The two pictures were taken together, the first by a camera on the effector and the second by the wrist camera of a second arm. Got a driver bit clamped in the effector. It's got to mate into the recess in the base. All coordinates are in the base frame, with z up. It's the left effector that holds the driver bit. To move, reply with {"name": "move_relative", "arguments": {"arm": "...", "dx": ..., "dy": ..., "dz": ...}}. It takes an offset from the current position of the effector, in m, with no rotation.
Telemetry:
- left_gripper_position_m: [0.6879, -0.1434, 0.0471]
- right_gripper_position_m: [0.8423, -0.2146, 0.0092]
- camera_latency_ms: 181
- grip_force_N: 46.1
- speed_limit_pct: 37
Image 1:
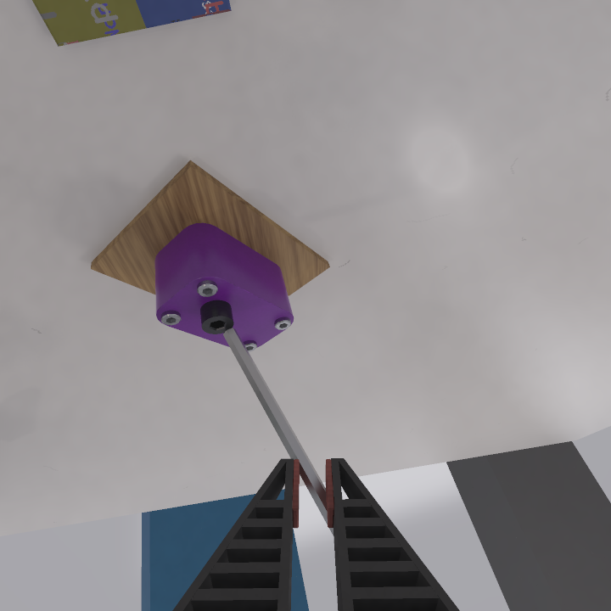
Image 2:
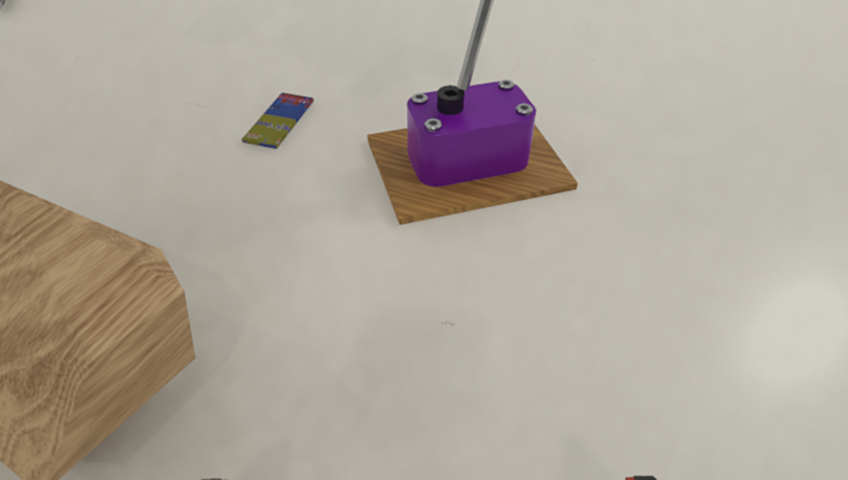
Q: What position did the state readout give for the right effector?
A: [0.8423, -0.2146, 0.0092]
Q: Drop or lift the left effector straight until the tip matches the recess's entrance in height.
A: {"name": "move_relative", "arguments": {"arm": "left", "dx": 0.0000, "dy": 0.0000, "dz": -0.0008}}
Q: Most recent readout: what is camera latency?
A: 181 ms
